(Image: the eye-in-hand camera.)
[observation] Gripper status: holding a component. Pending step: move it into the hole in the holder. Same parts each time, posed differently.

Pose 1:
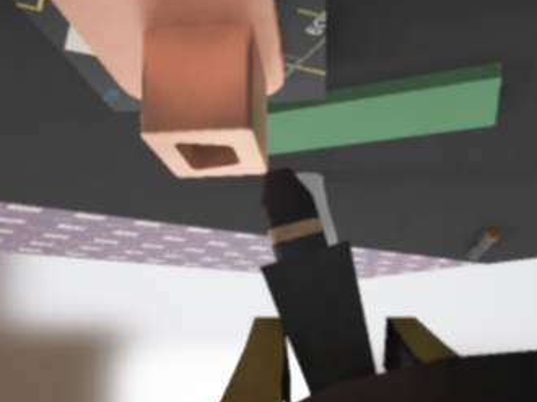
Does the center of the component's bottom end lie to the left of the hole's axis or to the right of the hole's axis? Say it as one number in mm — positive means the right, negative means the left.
17.0

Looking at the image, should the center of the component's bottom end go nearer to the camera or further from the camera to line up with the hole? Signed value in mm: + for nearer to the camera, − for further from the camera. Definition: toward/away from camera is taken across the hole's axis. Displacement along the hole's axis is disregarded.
1.7

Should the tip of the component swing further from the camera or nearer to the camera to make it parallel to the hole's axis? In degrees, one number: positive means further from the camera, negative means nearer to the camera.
0.1
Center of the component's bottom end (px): [277, 174]
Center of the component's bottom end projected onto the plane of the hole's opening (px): [277, 158]

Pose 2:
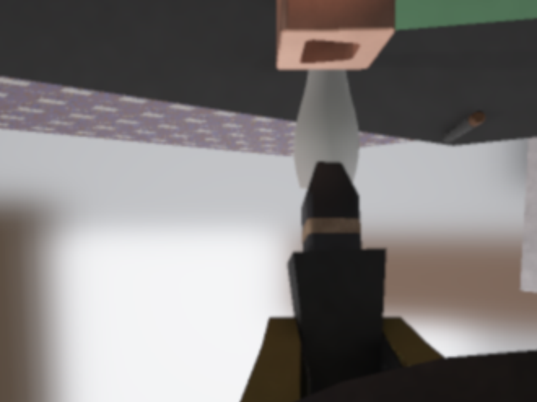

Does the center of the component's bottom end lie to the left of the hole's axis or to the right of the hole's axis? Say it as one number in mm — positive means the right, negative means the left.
-0.1

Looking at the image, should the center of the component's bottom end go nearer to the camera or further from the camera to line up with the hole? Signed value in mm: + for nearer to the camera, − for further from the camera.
-5.1

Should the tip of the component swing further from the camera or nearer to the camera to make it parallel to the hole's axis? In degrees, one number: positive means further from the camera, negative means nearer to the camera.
-10.5
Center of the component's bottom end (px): [327, 166]
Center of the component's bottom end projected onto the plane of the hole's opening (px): [328, 46]

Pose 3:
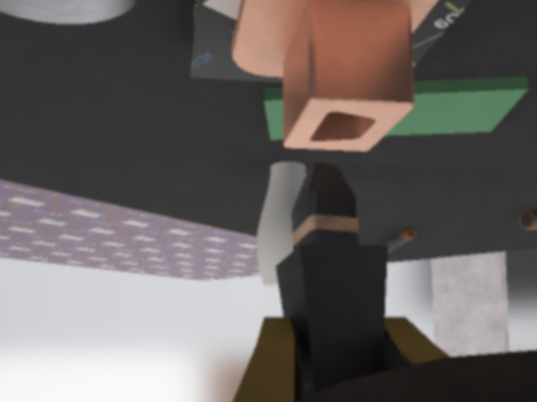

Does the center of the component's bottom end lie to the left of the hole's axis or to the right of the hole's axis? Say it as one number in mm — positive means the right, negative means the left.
-5.6

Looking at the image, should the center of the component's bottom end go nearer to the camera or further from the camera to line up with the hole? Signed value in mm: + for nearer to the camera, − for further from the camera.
-3.1

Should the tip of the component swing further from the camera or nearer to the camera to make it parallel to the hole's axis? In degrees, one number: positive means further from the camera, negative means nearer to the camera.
-2.1
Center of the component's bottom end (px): [322, 169]
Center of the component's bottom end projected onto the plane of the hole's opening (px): [321, 125]

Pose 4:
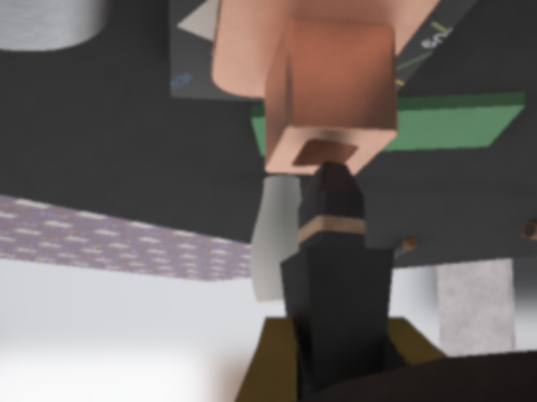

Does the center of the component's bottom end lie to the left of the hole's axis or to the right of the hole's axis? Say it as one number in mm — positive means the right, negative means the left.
1.4

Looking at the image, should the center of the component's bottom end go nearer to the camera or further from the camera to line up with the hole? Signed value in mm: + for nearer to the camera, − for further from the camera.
2.2

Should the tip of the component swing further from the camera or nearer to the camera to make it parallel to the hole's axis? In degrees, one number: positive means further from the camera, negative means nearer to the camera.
0.0
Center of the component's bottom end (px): [331, 167]
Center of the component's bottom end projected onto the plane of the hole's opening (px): [331, 157]
